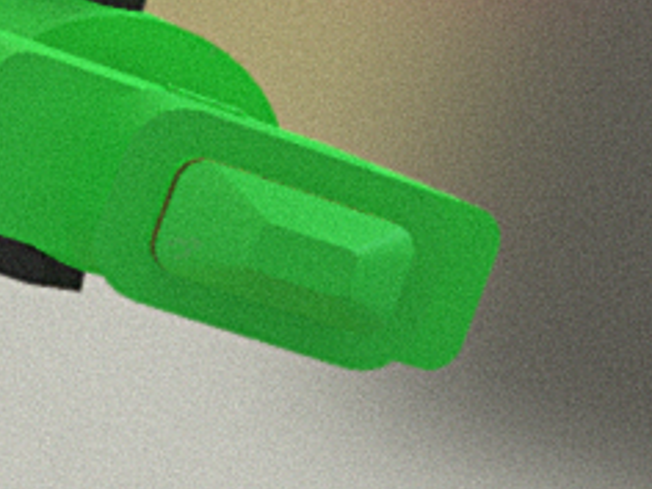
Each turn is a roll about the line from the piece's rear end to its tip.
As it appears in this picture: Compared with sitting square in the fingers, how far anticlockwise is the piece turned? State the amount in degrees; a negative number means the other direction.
-8
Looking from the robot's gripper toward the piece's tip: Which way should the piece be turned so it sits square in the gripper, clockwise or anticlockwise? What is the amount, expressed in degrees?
Clockwise, 8°
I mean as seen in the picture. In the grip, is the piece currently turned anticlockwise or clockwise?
Clockwise
